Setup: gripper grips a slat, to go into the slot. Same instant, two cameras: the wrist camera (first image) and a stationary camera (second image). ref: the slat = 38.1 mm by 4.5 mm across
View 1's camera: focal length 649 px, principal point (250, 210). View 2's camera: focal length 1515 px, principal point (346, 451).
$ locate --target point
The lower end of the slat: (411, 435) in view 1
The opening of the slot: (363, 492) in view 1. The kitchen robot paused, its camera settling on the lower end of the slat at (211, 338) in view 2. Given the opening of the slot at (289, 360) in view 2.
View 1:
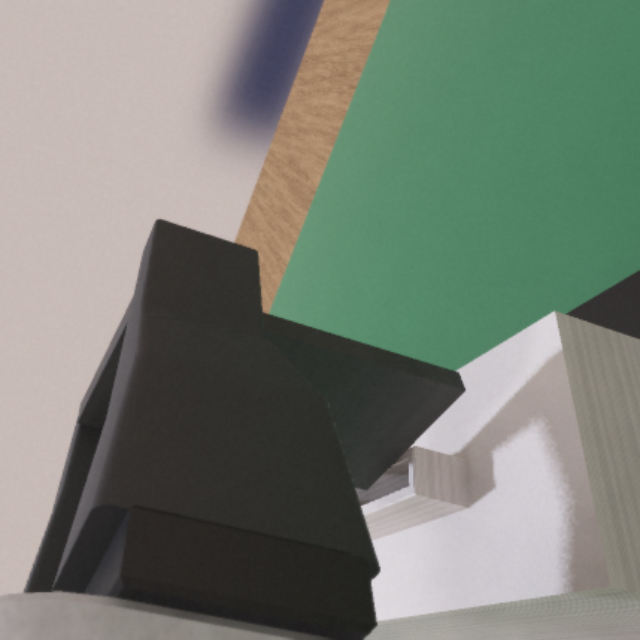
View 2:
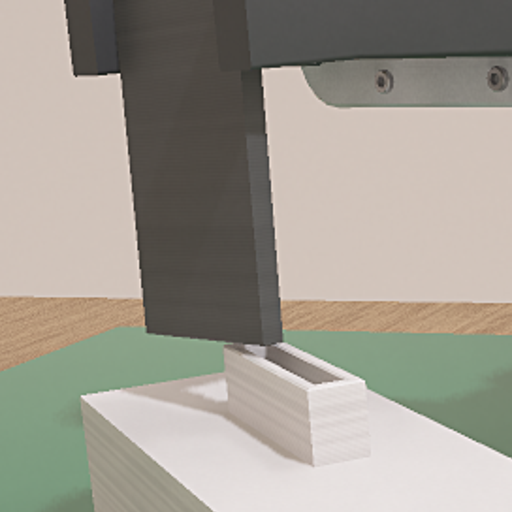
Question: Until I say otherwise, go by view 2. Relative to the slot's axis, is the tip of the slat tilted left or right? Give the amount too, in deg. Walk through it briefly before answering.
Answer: Tip at (211, 338)
50 mm back along its center line: (187, 63)
If it were straight, that would be at (183, 63)
The difference has a component of 3.1 px right
At about 5.59 px/mm, that's 3.1 / 5.59 = 0.6 mm
Its tail end leans asin(0.6 / 50) = 1° that way, so its tip points left
Final answer: 1 degree left

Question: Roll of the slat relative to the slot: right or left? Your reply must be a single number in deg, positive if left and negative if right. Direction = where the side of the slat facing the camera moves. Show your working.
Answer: Across its tip, its midline runs from (201, 339) to (221, 336)
Matched to the slot, that would run from (200, 339) to (223, 336)
So it's rolled about 18° right
Final answer: -18

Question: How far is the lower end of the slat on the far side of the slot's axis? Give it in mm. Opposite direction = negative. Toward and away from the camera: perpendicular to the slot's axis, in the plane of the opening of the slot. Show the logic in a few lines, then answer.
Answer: View 2: tip at (211, 338), slot at (289, 360)
View 1: tip at (411, 435), slot at (363, 492)
Let g be the gap along the axis, d the offset away from view 2's camera, and s the offset to the right in view 2
s ≈ -13.5 mm
In view 2 it looks 5.4 mm out along the axis: 0.98 g + 0.22 d + 0.01 s = 5.4
In view 1 it looks -8.2 mm out along the axis: 0.89 g - 0.46 d = -8.2
Solving: g = 1.1 mm, d = 20.0 mm
Final answer: 20.0

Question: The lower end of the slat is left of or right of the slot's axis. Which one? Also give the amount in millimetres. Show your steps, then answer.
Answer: Tip at (211, 338), slot at (289, 360)
Gap along the axis ≈ 1.2 mm
Pushed straight in, it lands at (212, 344)
Its miss has a component of 74.6 px left
Scale that way ≈ 5.51 px/mm
Offset = 74.6 / 5.51 = 13.5 mm
Final answer: 13.5 mm left

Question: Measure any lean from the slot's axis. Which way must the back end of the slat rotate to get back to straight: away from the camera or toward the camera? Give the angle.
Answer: Toward the camera, 4°

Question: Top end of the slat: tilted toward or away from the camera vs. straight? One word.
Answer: away
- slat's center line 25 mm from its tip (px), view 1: (310, 408)
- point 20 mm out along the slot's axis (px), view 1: (286, 473)
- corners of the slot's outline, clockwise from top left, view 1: (326, 498), (407, 459), (408, 485), (326, 520)
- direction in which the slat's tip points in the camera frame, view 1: [0.90, 0.32, 0.28]
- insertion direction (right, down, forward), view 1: [0.93, 0.31, 0.22]
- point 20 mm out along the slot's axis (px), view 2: (278, 247)
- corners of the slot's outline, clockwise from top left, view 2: (238, 344), (265, 340), (346, 378), (315, 384)
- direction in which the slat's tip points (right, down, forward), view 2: [0.07, 0.97, 0.21]
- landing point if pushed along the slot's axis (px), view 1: (416, 436)

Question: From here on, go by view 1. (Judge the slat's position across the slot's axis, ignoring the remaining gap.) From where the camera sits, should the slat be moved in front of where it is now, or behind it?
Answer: behind
